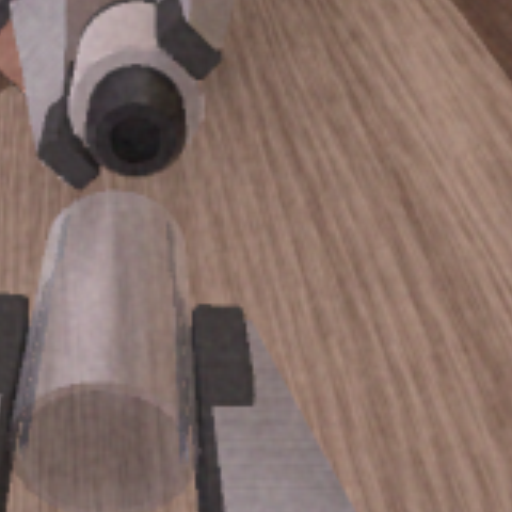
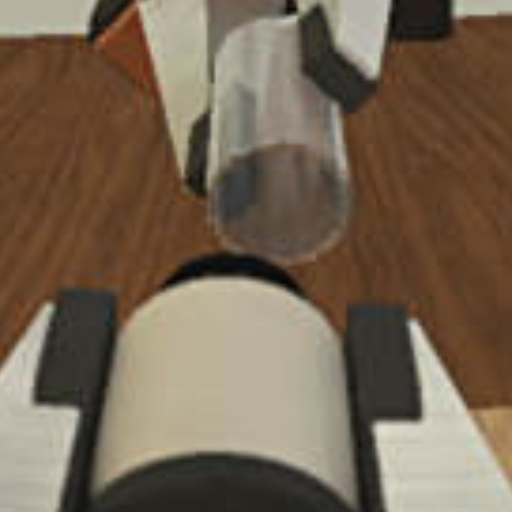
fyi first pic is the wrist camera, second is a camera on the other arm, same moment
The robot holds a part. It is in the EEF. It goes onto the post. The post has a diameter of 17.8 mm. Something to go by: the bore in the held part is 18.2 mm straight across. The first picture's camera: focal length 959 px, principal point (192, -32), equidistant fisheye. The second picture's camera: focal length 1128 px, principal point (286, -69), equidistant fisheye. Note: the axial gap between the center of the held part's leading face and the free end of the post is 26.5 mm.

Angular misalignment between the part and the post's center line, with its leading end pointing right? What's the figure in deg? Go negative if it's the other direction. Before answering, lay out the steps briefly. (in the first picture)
Leading end at (116, 251)
30 mm back along its center line: (108, 374)
If it were straight, that would be at (110, 379)
The difference has a component of 2.7 px left
At about 8.36 px/mm, that's 2.7 / 8.36 = 0.3 mm
Its rear end leans asin(0.3 / 30) = 1° that way, so its leading end points right
Final answer: +1
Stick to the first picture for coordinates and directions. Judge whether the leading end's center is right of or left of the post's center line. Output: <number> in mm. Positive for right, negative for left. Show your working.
Leading end at (116, 251), post at (135, 140)
Gap along the axis ≈ 26.5 mm
Pushed straight on, it lands at (119, 170)
Its miss has a component of 14.7 px left
Scale that way ≈ 5.86 px/mm
Offset = 14.7 / 5.86 = 2.5 mm
Final answer: -2.5
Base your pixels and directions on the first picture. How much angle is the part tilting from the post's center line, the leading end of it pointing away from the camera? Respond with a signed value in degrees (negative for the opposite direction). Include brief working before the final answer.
If it were straight, the part would be seen about 32° from end-on
It's seen about 30° from end-on
Its rear end leans 32 - 30 = 2° toward the camera, so its leading end points away from the camera
Final answer: +2
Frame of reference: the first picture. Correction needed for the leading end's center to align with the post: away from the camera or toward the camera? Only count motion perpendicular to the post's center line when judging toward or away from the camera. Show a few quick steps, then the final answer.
The first picture: leading end at (116, 251), post at (135, 140)
The second picture: leading end at (279, 206), post at (231, 300)
Let g be the gap along the axis, d the offset away from the first picture's camera, and s the offset to the right in the first picture
s ≈ -2.5 mm
In the first picture it looks 16.6 mm out along the axis: 0.42 g + 0.91 d + 0.02 s = 16.6
In the second picture it looks 13.4 mm out along the axis: 0.57 g - 0.55 d - 0.61 s = 13.4
Solving: g = 26.6 mm, d = 6.0 mm
Final answer: Toward
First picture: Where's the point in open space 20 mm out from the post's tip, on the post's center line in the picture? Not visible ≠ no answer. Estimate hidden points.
(134, 196)
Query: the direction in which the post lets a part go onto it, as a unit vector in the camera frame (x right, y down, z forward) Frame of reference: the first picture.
[-0.05, -0.26, 0.97]
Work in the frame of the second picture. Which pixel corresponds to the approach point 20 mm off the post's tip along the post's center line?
(235, 215)
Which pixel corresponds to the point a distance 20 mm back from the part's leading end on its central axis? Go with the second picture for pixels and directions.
(276, 138)
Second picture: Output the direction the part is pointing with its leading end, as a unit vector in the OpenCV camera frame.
[0.03, 0.31, -0.95]
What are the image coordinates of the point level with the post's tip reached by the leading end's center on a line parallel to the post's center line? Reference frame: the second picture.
(282, 317)
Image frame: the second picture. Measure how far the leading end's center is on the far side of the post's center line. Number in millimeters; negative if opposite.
+2.4
